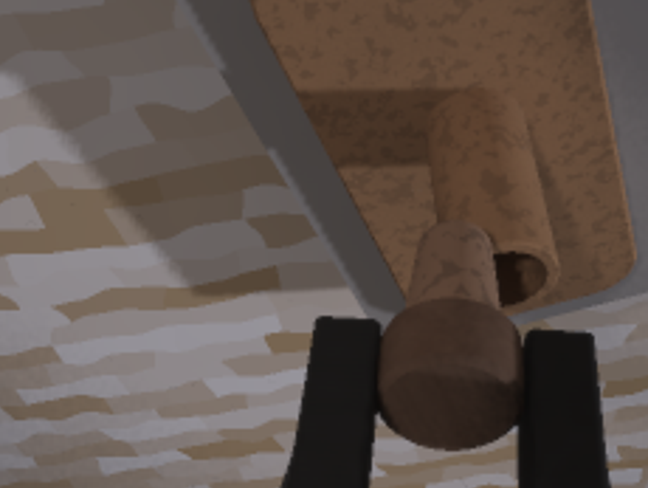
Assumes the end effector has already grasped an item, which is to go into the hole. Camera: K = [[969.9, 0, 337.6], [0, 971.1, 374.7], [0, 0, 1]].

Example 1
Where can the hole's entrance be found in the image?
(503, 280)
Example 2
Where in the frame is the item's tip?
(454, 249)
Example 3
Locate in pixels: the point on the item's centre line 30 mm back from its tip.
(449, 393)
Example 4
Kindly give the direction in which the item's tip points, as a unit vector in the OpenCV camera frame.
[0.10, -0.74, 0.67]
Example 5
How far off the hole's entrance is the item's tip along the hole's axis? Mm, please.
1.4 mm
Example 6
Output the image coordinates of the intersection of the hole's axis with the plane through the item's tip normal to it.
(504, 287)
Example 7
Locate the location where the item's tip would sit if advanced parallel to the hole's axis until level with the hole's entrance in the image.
(453, 242)
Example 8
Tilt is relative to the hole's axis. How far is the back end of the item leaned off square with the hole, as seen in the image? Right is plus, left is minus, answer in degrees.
-7°
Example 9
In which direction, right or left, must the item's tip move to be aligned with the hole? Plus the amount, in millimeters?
right, 6.8 mm
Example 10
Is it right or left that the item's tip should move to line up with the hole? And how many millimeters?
right, 6.8 mm
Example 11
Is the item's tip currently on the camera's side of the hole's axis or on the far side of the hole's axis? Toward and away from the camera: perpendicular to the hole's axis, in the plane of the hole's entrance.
camera's side
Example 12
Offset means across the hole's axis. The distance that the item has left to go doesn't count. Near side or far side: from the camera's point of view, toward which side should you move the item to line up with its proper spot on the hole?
Far side
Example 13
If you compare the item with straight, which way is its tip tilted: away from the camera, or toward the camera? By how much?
Away from the camera, 10 degrees
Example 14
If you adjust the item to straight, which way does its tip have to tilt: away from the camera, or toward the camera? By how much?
Toward the camera, 10 degrees
